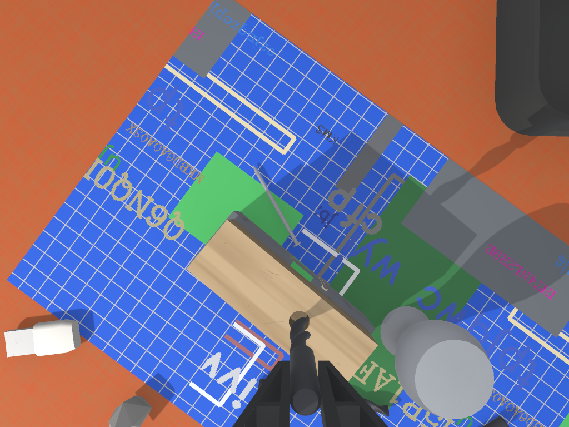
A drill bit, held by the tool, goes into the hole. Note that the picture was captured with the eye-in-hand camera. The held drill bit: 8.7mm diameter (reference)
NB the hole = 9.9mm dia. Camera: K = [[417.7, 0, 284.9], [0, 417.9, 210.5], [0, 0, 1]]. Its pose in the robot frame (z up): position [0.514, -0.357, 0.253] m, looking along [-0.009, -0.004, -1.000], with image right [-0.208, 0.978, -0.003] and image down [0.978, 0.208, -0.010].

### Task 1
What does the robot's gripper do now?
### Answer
It's lined up and straight, so guide it straight in.

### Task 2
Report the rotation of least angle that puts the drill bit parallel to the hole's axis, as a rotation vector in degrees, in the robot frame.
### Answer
[0, -1, 0]

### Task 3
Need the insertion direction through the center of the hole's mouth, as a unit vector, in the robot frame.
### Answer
[0.00, 0.00, -1.00]
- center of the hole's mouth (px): [299, 321]
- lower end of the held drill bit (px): [299, 323]
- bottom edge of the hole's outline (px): [299, 332]
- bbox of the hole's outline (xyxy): [288, 311, 309, 332]
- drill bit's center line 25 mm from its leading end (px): [300, 340]
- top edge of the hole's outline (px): [299, 311]
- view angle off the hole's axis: 14 degrees
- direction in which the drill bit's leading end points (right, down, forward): [0.01, 0.00, 1.00]
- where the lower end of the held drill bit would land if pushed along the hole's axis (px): [299, 321]
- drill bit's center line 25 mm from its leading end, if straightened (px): [301, 339]
